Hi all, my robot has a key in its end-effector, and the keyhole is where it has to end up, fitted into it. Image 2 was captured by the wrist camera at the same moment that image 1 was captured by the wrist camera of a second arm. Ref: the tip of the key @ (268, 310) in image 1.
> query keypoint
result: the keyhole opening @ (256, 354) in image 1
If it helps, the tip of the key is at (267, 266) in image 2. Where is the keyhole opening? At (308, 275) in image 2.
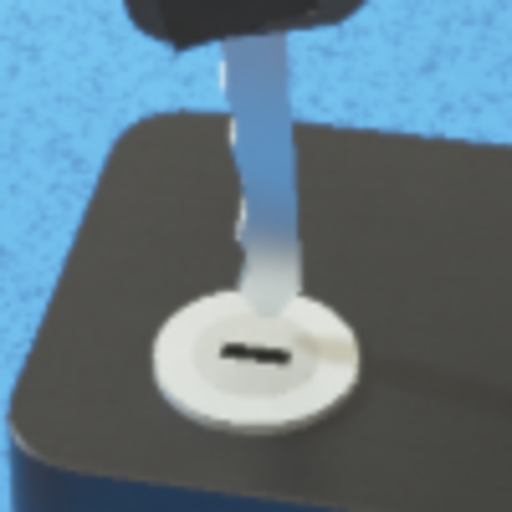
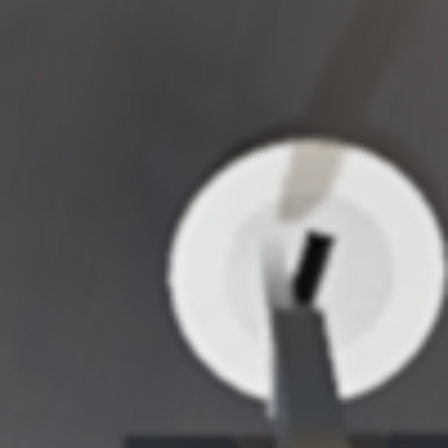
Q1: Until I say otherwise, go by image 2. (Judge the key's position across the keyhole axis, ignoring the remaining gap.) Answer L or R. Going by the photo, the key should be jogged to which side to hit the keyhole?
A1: R

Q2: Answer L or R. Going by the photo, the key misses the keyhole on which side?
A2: L

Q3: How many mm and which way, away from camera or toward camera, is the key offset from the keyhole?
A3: 2.2 mm toward the camera.

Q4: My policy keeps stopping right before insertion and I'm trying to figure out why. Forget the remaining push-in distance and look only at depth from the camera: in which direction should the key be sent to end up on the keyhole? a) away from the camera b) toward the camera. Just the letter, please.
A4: a

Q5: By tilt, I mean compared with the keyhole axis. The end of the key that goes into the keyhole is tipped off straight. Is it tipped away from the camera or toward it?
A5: toward

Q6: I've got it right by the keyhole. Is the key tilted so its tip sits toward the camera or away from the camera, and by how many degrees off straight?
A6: Tip toward the camera, 3°

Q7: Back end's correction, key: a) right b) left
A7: a

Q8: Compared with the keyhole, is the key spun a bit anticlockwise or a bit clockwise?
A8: anticlockwise
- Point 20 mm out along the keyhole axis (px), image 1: (257, 185)
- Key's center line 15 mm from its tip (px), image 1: (260, 183)
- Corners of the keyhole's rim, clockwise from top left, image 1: (223, 341), (293, 350), (289, 366), (218, 357)
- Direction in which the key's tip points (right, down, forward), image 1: [0.06, 0.86, 0.51]
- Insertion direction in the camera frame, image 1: [0.00, 0.85, 0.52]
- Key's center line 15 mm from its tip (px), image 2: (279, 348)
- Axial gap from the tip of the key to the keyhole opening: 2.6 mm
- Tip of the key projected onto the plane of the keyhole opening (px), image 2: (264, 255)
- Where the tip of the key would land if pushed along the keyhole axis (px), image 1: (268, 332)

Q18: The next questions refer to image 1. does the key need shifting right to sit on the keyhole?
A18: no

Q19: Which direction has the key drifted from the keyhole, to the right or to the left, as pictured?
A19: It has drifted to the right.
